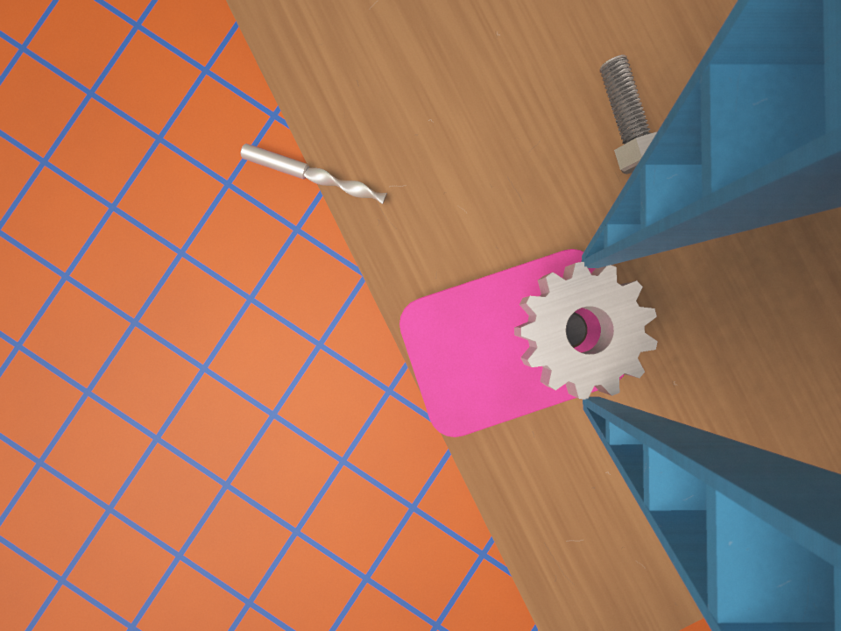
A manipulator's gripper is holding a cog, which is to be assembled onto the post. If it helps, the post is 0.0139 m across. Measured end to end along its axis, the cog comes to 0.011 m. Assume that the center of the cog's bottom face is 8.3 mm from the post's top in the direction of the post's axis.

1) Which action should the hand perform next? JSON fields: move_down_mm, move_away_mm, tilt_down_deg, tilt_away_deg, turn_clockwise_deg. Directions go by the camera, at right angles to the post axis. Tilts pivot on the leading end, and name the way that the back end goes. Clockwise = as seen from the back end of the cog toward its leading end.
{"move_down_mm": 0.0, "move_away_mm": -0.5, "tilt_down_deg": 0, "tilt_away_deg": 0, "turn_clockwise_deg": 0}
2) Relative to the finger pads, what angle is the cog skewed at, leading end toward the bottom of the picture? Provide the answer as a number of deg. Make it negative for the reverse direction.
0
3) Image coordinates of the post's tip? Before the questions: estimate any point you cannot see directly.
[569, 329]
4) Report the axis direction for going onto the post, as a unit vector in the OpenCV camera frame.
[0.00, 0.02, 1.00]
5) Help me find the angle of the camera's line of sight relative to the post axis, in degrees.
17 deg
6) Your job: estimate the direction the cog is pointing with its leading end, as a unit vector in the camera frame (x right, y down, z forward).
[-0.01, 0.02, 1.00]
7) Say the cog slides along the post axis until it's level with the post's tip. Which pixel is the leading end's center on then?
[570, 329]
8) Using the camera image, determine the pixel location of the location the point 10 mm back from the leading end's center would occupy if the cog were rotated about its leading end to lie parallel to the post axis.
[588, 330]
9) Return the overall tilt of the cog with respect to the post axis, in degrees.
0 deg
